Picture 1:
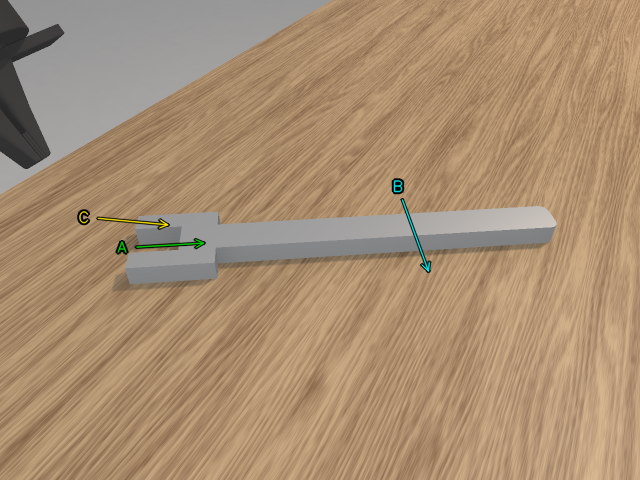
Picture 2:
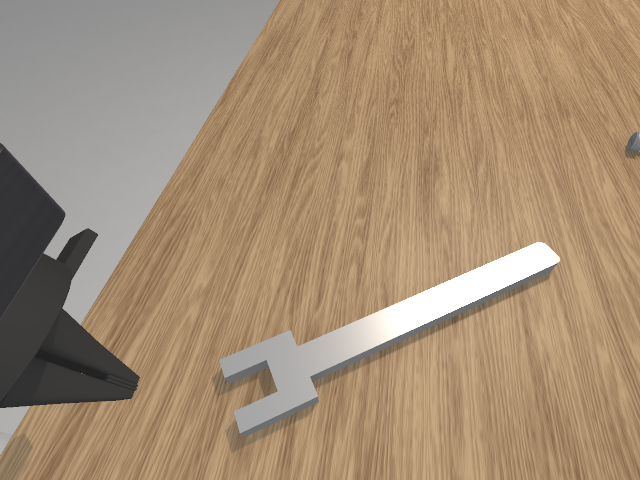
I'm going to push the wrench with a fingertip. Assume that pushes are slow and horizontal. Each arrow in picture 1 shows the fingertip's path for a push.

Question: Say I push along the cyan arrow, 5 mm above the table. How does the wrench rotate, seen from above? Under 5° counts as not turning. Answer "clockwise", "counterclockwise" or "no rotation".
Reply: clockwise
